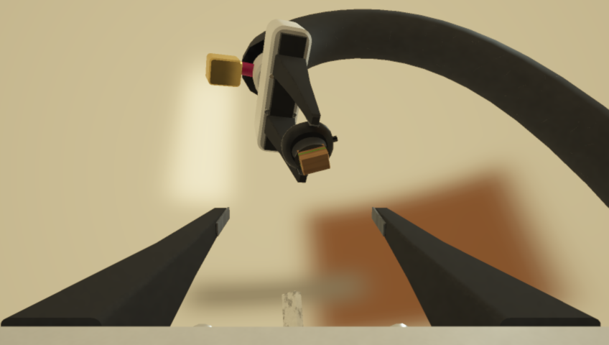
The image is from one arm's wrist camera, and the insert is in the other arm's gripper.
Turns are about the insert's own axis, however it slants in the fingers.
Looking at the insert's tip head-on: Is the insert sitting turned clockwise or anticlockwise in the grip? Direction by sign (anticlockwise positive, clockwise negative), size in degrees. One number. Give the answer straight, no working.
22
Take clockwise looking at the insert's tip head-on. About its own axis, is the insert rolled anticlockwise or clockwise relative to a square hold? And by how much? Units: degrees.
22° anticlockwise
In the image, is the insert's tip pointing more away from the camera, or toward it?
Toward
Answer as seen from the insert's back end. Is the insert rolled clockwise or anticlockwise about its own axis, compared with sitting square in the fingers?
Clockwise
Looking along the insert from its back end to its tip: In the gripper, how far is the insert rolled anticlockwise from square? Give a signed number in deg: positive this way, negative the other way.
-22
